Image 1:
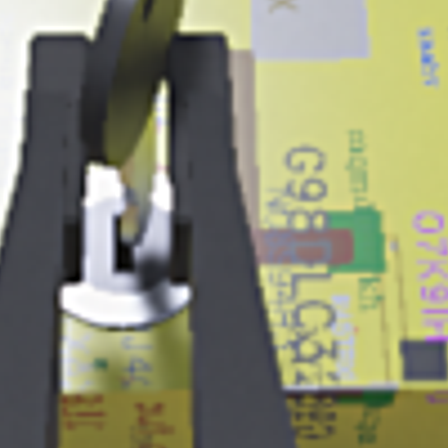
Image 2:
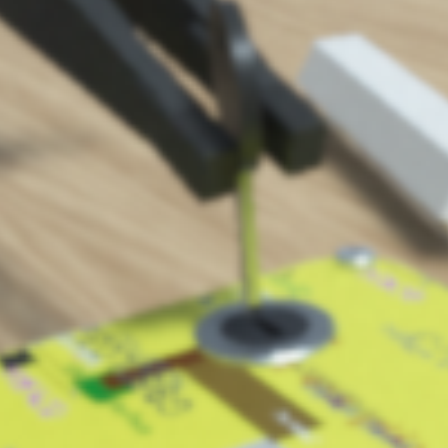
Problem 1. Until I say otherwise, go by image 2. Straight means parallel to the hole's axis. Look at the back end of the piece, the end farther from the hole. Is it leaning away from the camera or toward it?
Toward it
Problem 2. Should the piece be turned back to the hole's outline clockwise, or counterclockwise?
counterclockwise
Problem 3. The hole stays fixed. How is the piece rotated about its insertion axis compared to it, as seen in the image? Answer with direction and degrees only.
clockwise 20 degrees
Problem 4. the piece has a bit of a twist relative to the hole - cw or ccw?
cw
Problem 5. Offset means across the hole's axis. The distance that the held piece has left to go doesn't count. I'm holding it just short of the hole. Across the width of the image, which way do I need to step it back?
To the right.
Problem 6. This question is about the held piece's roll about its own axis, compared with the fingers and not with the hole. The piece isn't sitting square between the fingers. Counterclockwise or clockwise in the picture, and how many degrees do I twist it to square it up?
Counterclockwise, 20°
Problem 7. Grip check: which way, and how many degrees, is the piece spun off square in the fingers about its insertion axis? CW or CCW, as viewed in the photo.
CW 20°
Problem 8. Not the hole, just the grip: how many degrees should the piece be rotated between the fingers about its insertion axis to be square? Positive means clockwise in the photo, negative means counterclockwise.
-20°
